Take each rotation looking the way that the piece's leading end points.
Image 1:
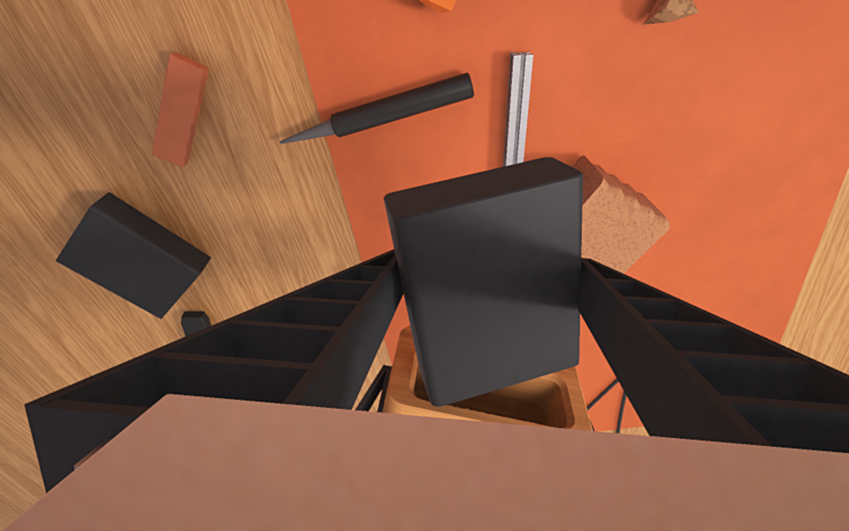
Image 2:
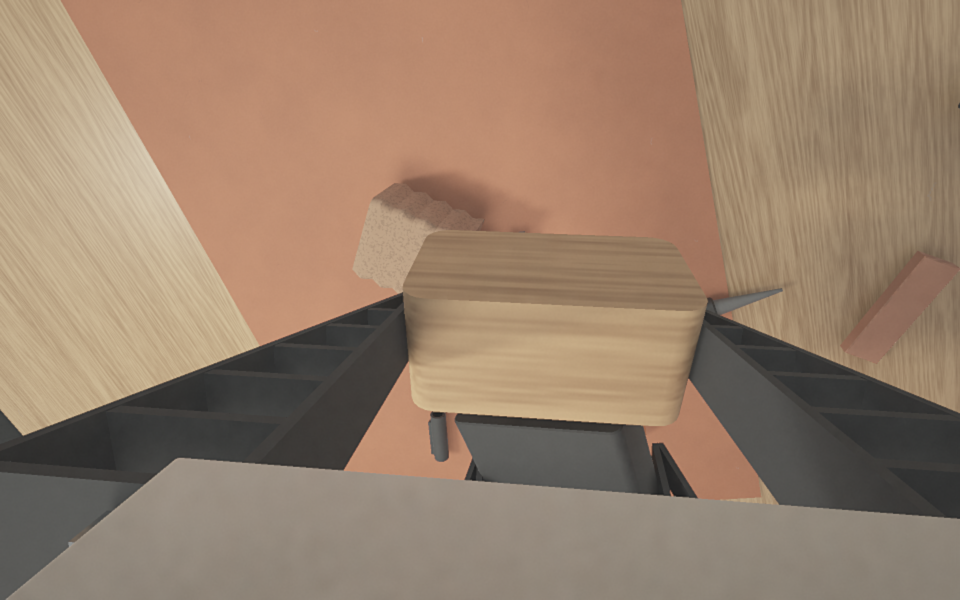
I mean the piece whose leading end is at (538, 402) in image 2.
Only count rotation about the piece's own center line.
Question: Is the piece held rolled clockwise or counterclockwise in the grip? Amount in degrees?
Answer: 20° counterclockwise
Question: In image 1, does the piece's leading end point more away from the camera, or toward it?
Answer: Away
